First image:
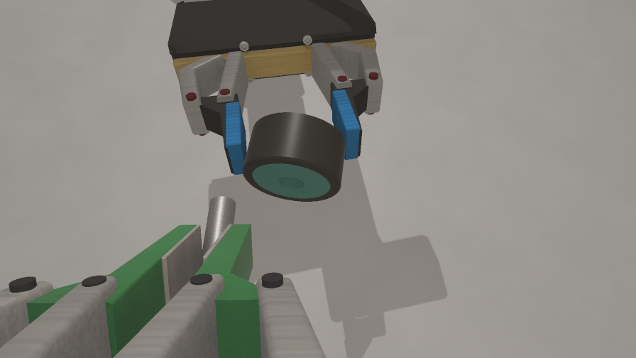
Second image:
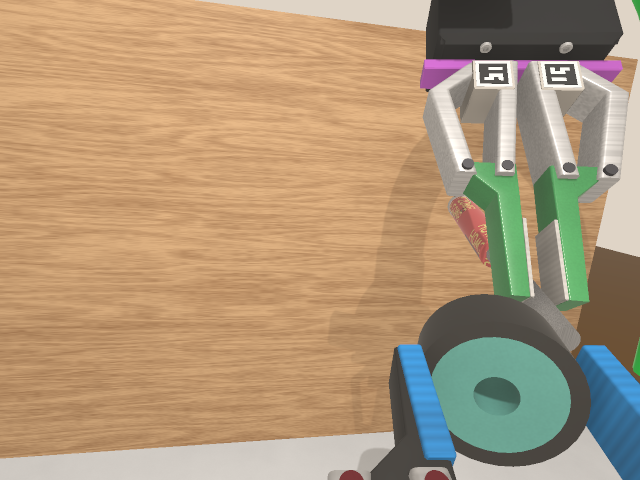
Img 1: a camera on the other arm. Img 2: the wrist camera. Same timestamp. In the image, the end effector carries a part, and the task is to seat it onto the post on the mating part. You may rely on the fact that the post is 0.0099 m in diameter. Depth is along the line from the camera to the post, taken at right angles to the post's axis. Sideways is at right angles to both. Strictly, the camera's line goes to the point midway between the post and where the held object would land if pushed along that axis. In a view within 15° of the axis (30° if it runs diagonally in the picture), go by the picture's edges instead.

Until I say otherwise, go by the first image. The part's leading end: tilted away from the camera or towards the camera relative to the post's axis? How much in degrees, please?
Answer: Away, 11°

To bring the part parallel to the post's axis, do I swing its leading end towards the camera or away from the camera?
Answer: Towards

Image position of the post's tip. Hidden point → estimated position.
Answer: (223, 203)

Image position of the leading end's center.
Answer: (291, 182)

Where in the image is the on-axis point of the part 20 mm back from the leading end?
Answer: (298, 141)

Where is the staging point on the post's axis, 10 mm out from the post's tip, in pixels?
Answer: (225, 182)

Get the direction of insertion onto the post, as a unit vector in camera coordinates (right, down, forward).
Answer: [0.04, 0.81, -0.58]

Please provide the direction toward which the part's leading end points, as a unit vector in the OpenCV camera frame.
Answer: [-0.14, 0.89, -0.43]

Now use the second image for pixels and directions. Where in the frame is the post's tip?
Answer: (563, 340)

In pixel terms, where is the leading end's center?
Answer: (485, 356)

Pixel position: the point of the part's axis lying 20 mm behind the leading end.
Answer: (496, 395)

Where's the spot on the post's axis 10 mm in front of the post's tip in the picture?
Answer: (580, 362)

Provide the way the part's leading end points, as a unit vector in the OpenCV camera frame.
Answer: [0.29, -0.20, 0.93]

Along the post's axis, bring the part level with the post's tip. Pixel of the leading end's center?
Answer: (477, 336)

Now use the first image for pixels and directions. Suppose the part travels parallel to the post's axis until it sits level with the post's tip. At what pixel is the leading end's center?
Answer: (291, 202)
